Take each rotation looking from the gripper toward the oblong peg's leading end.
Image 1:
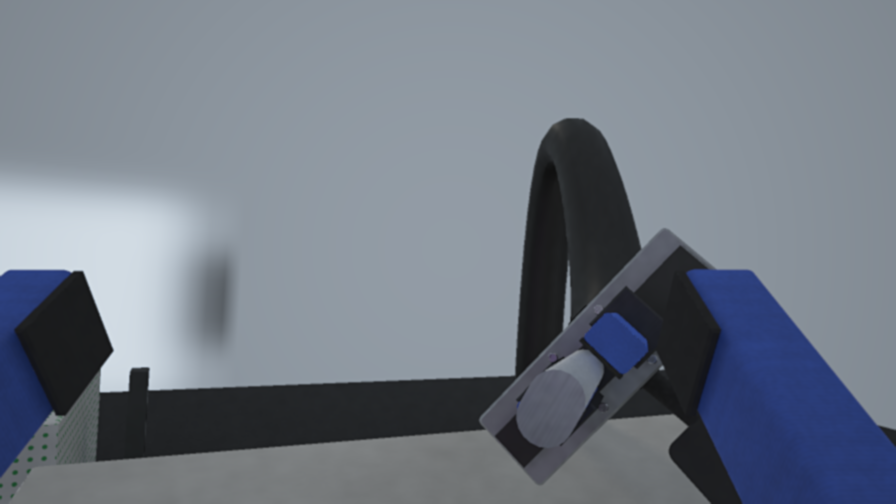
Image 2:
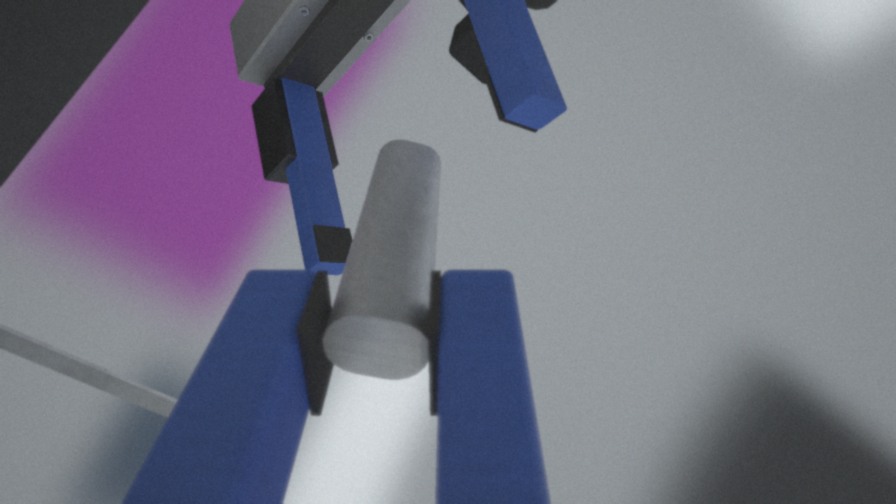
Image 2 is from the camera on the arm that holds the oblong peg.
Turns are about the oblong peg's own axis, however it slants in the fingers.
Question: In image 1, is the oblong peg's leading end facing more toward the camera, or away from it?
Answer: Toward
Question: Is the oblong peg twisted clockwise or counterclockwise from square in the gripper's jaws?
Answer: Clockwise
